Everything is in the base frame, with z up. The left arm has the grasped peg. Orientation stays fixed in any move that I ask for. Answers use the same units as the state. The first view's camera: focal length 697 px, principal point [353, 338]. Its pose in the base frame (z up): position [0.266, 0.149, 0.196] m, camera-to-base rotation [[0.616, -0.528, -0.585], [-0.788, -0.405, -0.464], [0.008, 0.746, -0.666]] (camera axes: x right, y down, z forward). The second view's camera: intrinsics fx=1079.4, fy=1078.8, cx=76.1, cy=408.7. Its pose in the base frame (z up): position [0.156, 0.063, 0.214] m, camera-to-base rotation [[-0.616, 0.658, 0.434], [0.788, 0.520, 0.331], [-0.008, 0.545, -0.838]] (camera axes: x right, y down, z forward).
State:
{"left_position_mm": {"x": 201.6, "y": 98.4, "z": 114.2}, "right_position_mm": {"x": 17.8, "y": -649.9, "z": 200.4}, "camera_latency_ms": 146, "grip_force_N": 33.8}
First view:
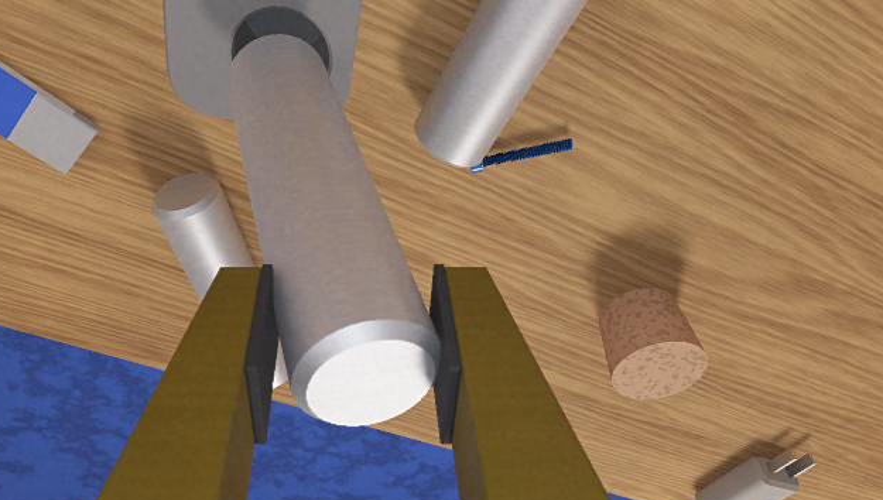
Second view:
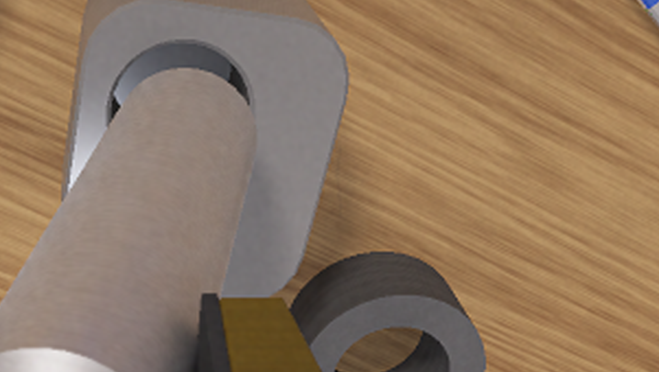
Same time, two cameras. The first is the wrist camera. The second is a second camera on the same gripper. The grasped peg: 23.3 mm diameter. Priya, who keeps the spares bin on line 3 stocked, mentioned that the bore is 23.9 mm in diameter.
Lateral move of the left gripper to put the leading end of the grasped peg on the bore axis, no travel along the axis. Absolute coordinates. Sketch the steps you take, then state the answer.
Now at {"x": 201.6, "y": 98.4, "z": 114.2}
Move by {"x": 0.0, "y": -0.3, "z": 0.0}
x: 201.6 + 0.0 = 201.6
y: 98.4 - 0.3 = 98.1
z: 114.2 + 0.0 = 114.2
Final answer: {"x": 201.6, "y": 98.1, "z": 114.2}
